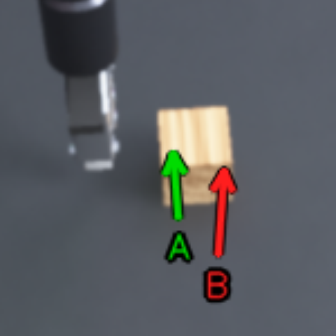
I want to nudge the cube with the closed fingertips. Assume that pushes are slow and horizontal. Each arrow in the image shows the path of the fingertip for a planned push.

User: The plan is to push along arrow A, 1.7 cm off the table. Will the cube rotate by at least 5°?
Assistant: Yes.
